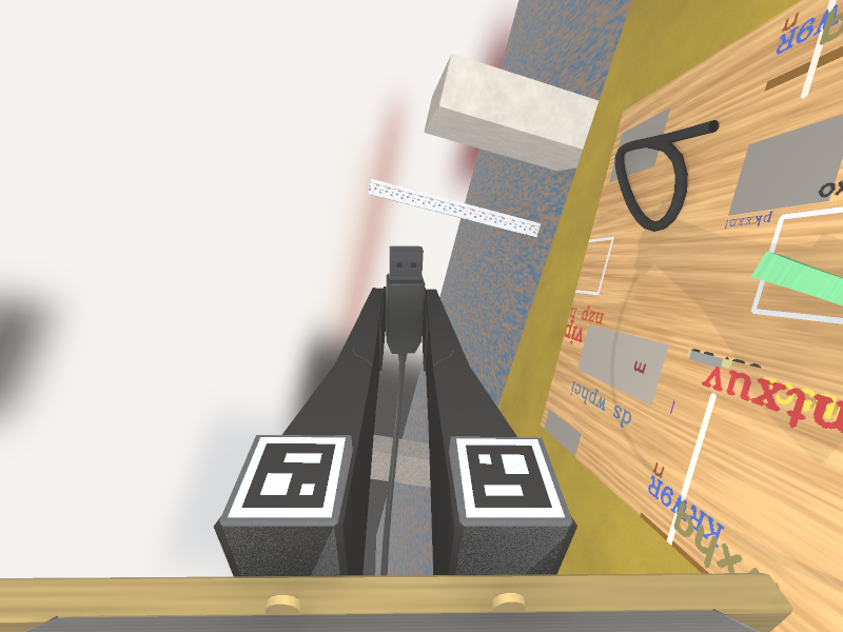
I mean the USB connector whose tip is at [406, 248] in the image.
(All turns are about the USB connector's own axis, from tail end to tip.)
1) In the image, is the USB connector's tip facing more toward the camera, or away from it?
Toward

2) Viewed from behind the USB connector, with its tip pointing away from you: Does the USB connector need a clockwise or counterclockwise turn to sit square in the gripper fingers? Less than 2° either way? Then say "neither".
Counterclockwise

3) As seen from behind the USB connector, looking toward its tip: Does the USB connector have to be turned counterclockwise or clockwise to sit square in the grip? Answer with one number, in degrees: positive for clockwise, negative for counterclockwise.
-6
